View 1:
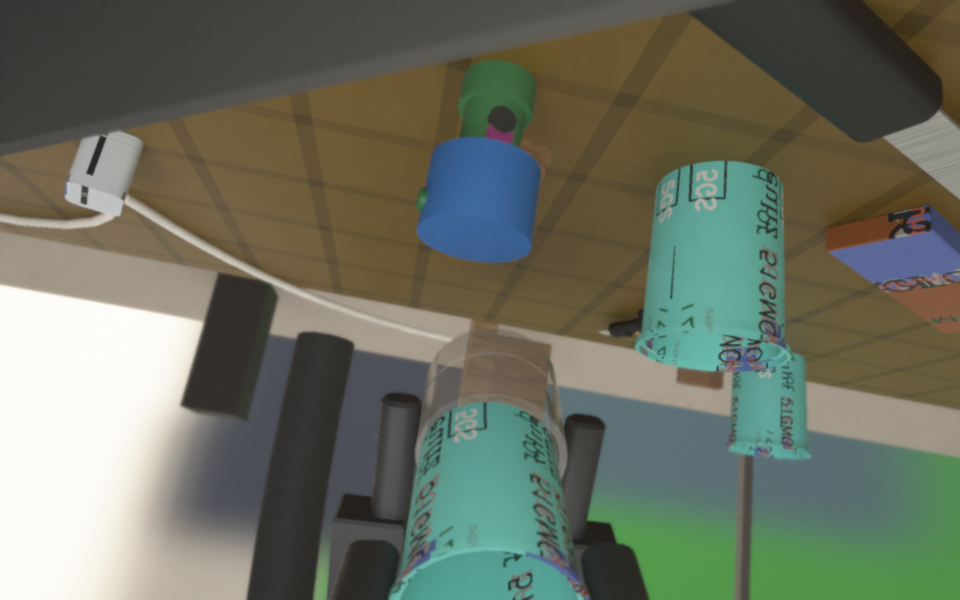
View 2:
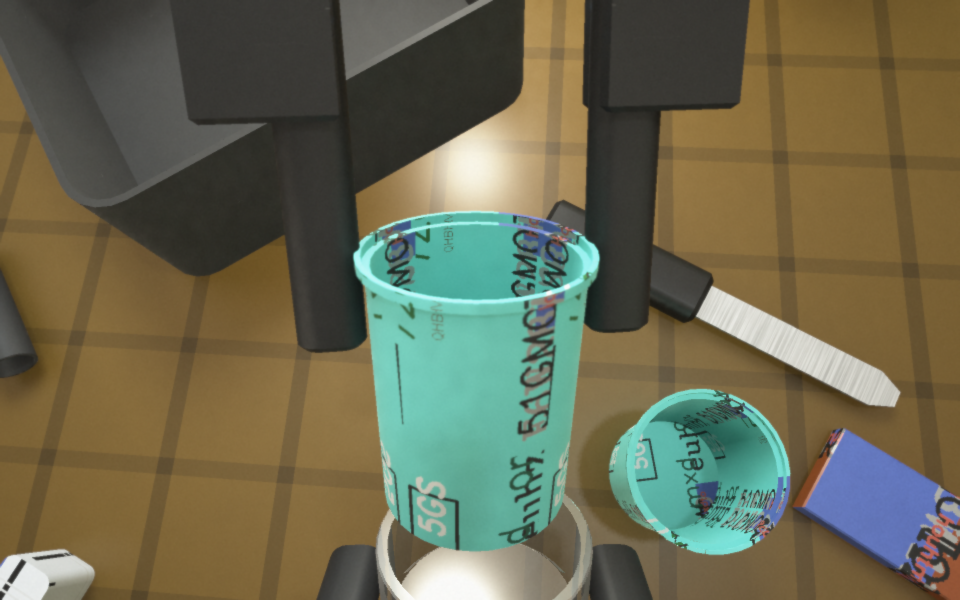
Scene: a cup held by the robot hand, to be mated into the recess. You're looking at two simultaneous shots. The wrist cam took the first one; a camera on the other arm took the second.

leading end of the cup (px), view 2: (474, 482)
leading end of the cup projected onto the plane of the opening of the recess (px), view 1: (487, 439)
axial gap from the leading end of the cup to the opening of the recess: 9 mm
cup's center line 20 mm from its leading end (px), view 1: (487, 508)
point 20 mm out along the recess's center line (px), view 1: (490, 506)
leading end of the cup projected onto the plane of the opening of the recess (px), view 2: (475, 512)
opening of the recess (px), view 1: (491, 458)
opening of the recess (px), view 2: (484, 536)
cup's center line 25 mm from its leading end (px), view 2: (475, 385)
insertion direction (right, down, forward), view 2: [0.01, 0.89, 0.45]
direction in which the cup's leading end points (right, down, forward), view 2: [-0.01, 0.90, 0.44]
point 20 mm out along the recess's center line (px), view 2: (483, 463)
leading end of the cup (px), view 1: (487, 458)
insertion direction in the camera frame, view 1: [0.02, -0.43, 0.90]
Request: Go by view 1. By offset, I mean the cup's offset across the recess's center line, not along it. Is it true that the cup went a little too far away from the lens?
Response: No
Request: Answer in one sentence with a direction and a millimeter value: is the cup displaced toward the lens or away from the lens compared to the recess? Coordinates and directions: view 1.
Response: It is displaced 7 mm toward the lens.
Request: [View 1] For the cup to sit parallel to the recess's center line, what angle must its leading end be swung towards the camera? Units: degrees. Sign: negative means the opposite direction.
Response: 0
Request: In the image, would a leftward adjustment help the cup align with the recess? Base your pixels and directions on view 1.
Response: No
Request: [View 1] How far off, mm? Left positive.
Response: 1 mm
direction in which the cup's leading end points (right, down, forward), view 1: [0.00, -0.43, 0.90]
